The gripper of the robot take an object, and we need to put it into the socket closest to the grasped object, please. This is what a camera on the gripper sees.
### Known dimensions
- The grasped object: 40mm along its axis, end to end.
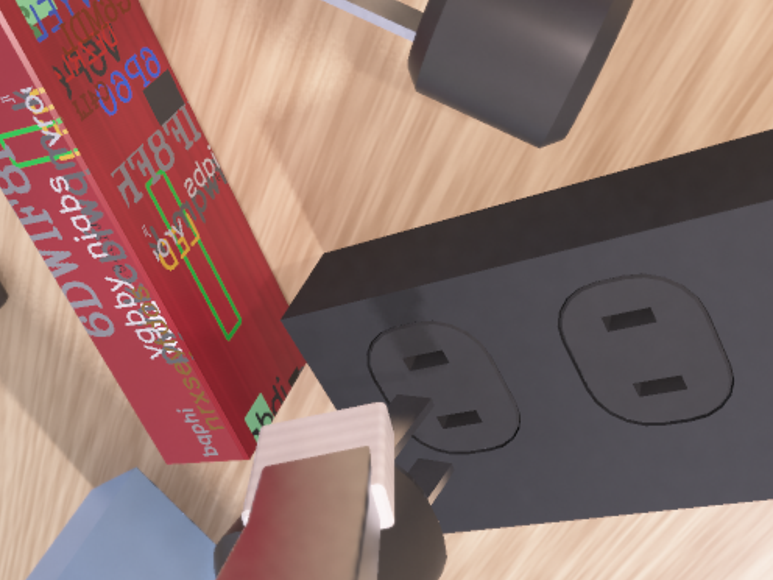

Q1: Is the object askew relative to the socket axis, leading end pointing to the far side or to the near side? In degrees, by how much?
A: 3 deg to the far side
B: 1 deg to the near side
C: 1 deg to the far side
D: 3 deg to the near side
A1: D
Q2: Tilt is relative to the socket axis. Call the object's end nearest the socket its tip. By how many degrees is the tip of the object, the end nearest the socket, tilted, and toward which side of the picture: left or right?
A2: 11° to the right
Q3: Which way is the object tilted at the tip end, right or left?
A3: Right
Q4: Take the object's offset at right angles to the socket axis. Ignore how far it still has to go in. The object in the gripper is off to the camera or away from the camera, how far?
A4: Away from the camera, 1.2 mm.
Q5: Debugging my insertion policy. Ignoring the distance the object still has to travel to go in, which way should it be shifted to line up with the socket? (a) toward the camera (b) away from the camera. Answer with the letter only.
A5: a
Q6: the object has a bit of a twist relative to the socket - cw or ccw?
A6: cw
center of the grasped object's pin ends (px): (427, 431)
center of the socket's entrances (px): (442, 390)
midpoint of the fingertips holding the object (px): (357, 531)
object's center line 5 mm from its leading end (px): (412, 451)
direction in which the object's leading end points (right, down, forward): [0.49, -0.49, 0.72]
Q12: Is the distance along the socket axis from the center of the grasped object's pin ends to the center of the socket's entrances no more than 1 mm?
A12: no
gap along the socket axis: 8.4 mm
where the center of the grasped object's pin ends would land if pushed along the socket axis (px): (441, 395)
